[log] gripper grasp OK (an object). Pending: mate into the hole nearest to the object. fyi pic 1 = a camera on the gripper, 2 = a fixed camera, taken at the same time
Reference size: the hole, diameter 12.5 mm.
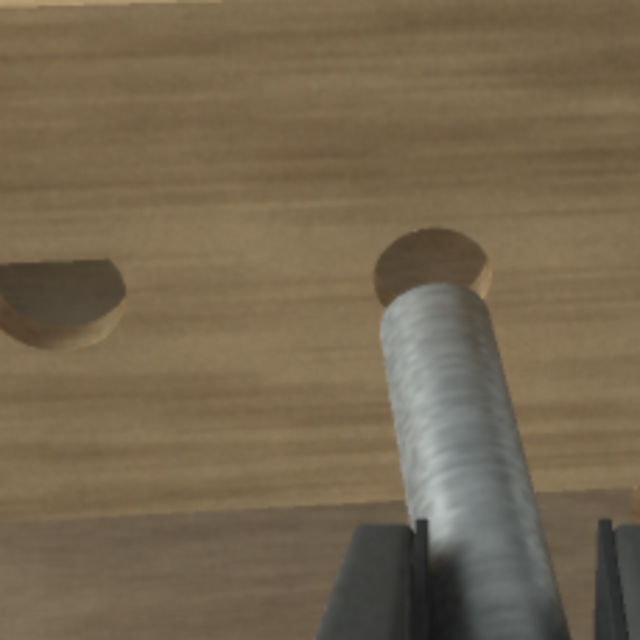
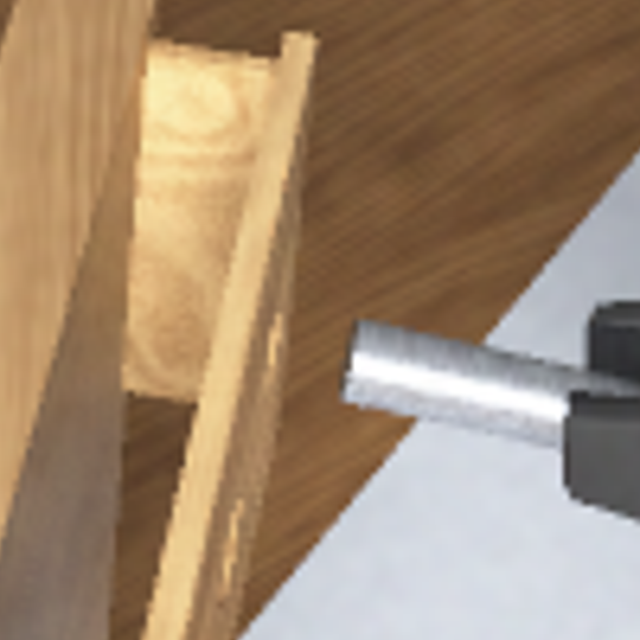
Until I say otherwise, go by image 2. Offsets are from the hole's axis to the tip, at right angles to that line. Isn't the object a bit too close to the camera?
Yes
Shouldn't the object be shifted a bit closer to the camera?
No
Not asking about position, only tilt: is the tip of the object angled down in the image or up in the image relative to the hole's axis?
Up
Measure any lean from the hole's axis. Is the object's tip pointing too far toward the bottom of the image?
No
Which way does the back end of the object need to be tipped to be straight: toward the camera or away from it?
The back end needs to be tipped toward the camera.
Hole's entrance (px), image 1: (432, 277)
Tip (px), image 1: (434, 324)
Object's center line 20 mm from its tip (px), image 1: (468, 489)
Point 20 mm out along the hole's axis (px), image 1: (446, 406)
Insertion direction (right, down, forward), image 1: [-0.08, -0.44, 0.90]
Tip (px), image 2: (348, 358)
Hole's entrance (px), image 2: (272, 354)
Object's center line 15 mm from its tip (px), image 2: (461, 384)
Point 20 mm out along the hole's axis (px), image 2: (424, 380)
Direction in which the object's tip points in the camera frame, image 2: [-0.97, -0.21, 0.09]
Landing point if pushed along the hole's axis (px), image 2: (273, 345)
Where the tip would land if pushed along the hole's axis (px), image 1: (428, 264)
